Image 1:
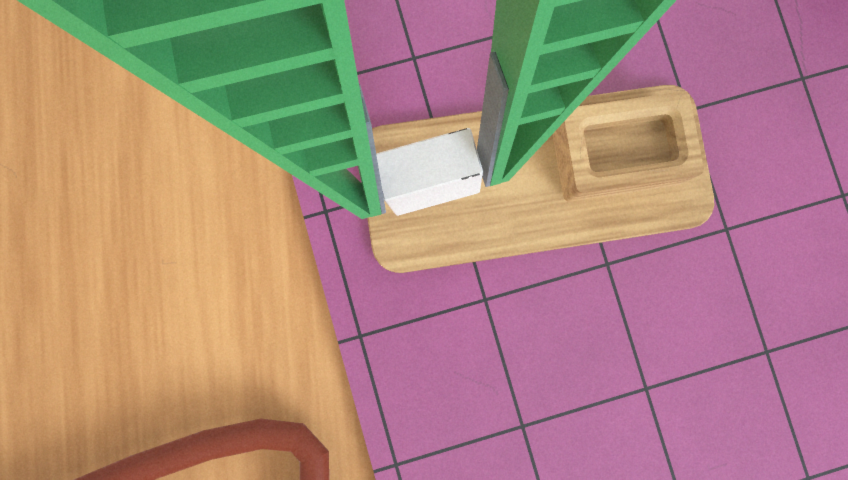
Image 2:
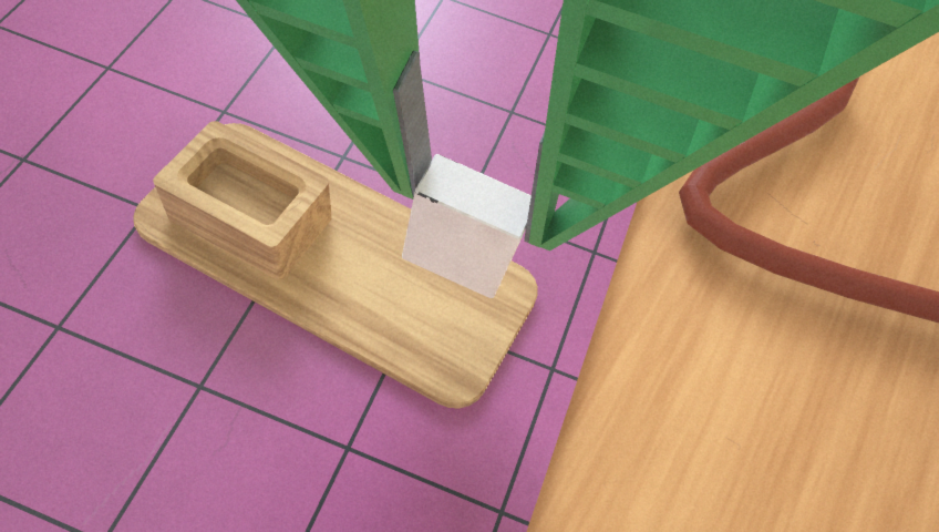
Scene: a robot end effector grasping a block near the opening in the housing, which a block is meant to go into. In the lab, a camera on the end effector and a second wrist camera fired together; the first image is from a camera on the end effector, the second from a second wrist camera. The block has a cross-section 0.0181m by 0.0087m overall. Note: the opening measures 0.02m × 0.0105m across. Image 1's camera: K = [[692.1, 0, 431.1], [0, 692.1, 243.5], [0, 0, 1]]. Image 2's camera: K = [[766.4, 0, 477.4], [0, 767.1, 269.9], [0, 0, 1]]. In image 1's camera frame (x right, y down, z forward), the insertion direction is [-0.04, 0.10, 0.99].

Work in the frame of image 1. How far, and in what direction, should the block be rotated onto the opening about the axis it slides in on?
6.5 degrees clockwise
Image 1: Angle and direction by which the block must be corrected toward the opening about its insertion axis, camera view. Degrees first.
6.5° clockwise
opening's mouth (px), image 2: [242, 180]
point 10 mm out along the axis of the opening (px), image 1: [649, 129]
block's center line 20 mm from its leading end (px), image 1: [427, 165]
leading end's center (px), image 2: [455, 260]
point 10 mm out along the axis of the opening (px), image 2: [233, 147]
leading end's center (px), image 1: [432, 184]
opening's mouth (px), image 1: [633, 141]
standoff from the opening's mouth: 4 mm
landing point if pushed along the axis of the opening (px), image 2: [453, 272]
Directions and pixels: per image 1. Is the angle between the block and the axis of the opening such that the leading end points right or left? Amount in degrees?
right, 4.7°
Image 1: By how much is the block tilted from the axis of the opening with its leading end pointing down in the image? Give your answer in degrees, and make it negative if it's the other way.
-1.0
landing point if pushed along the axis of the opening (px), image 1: [431, 188]
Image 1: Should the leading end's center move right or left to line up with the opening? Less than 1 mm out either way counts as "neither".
right
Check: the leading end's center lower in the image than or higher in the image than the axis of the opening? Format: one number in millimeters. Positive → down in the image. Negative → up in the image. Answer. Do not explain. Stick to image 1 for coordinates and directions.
11
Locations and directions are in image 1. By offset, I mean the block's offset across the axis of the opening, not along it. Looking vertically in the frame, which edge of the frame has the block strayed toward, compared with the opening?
The bottom edge
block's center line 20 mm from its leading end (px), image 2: [476, 200]
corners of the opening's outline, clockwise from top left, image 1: [584, 124], [673, 111], [683, 158], [592, 171]
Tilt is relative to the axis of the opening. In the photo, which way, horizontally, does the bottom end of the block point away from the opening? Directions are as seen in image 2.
Left
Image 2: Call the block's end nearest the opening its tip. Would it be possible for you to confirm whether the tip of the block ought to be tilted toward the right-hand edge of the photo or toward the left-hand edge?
It ought to be tilted toward the right-hand edge.
